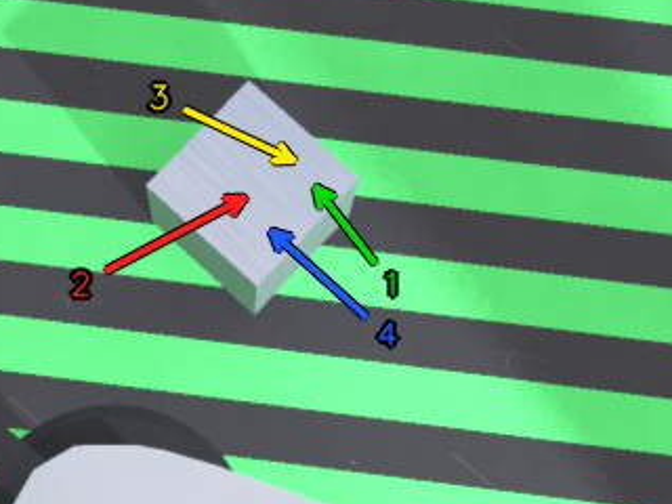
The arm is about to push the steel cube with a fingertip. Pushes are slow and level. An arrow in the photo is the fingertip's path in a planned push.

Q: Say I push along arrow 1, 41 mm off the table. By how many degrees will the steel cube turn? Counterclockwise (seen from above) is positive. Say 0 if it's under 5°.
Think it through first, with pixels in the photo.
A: The push goes from [373, 261] to [316, 188].
In the photo, it goes mostly up.
The center of mass is at [251, 201]. Projected to the push's height, it's at [252, 191].
The push's line passes right of the center of mass.
Pushing up, right of the center of mass, turns it counterclockwise.
Answer: 13
